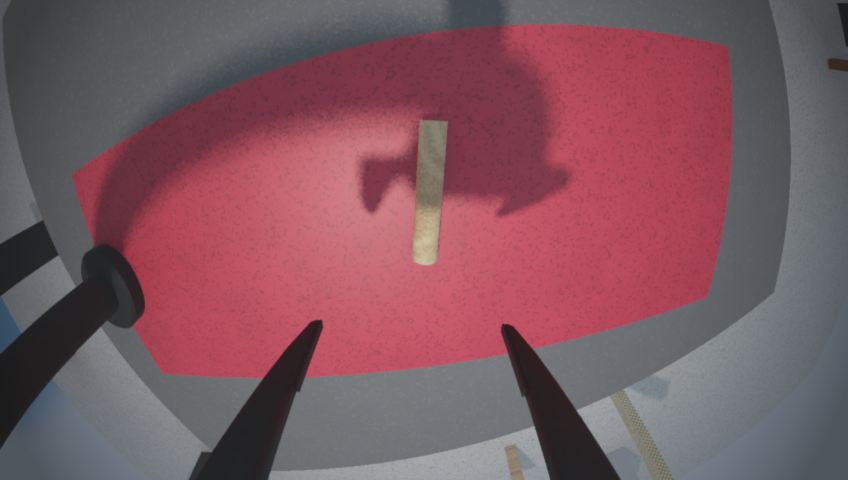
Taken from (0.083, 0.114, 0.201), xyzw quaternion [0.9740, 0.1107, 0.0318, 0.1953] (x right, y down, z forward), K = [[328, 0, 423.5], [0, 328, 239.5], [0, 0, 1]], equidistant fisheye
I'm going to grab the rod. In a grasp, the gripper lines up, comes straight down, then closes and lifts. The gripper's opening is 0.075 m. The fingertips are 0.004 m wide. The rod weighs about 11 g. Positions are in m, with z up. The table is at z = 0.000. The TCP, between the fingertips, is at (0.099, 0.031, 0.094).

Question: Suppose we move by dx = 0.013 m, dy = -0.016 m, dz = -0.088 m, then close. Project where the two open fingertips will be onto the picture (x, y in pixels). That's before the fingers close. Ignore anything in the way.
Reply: (371, 267) and (482, 269)

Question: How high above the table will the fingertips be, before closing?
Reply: 0.006 m

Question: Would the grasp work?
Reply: No.
